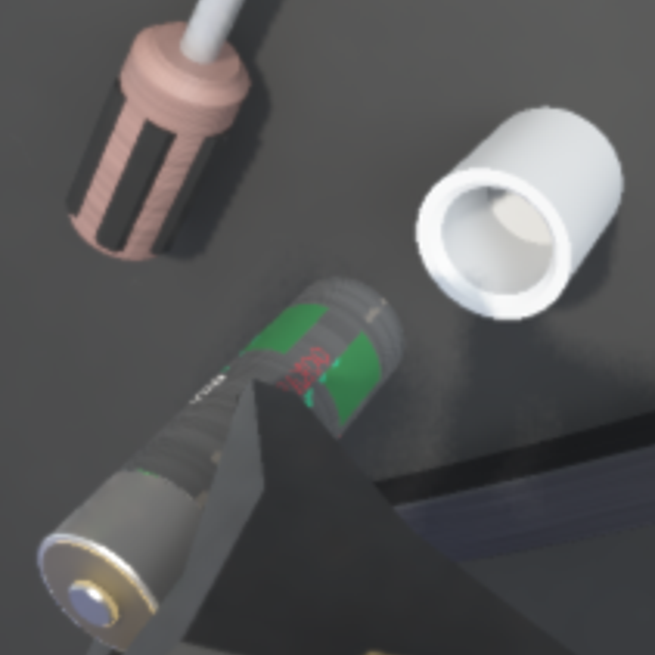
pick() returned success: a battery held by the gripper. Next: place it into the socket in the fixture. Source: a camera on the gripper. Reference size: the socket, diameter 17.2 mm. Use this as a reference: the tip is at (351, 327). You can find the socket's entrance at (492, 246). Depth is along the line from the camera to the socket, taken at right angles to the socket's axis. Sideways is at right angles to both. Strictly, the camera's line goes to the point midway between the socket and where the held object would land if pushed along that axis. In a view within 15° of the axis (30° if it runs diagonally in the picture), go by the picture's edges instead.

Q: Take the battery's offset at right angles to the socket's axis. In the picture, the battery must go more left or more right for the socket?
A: More right

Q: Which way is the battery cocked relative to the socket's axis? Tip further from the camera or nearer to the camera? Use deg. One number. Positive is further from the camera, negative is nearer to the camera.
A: -1

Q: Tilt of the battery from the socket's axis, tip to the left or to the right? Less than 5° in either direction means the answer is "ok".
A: ok

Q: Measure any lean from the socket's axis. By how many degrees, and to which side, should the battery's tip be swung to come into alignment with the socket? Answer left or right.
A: 2 degrees, right
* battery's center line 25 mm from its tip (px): (242, 446)
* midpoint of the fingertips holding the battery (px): (228, 438)
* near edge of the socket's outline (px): (527, 208)
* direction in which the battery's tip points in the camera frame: [0.46, -0.36, 0.81]
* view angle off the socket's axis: 34°
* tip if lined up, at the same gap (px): (390, 359)
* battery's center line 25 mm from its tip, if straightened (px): (237, 439)
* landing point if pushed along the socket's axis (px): (459, 219)
